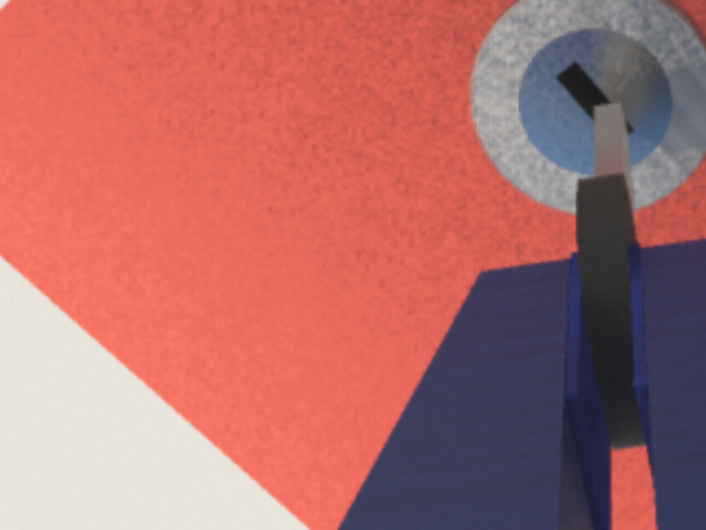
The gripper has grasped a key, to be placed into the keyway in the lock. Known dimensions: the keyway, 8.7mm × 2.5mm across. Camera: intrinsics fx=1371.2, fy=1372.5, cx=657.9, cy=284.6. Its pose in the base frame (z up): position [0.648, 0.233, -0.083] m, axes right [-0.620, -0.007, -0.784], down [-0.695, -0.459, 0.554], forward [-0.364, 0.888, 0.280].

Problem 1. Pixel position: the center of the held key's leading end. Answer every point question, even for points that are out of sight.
[614, 134]
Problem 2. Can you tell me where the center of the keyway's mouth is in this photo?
[595, 103]
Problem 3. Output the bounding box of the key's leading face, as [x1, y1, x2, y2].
[600, 119, 629, 148]
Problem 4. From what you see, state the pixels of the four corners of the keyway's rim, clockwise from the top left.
[555, 76], [575, 60], [635, 130], [614, 145]
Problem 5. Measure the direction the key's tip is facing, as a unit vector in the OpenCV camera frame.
[-0.04, -0.50, 0.87]
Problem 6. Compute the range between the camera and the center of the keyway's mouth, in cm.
13.0 cm
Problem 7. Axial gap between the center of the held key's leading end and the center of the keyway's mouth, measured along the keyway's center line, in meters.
0.0018 m
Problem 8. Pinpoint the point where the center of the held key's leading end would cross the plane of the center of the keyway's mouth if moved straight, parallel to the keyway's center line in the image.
[615, 127]
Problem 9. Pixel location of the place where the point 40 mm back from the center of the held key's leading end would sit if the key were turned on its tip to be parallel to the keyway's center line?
[602, 347]
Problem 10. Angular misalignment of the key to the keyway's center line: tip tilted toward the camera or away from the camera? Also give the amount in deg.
toward, 2 degrees
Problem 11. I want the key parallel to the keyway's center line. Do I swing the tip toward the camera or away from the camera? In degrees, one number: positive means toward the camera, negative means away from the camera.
-2
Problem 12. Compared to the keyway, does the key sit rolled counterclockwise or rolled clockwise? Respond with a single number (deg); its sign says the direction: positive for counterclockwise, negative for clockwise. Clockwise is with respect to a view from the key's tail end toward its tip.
-30
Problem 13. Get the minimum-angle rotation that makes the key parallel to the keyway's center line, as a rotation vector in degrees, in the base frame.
[0, 0, 3]
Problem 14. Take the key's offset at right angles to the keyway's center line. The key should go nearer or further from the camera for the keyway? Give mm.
Nearer, 2.2 mm.
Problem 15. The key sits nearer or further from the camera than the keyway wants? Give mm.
Further, 2.2 mm.
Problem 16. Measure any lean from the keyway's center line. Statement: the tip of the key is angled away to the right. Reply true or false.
false
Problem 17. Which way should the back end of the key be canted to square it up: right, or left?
It should be canted left.
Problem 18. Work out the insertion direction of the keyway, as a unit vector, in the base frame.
[0.00, 1.00, 0.00]
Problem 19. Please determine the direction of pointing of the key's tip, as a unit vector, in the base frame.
[0.05, 1.00, 0.00]
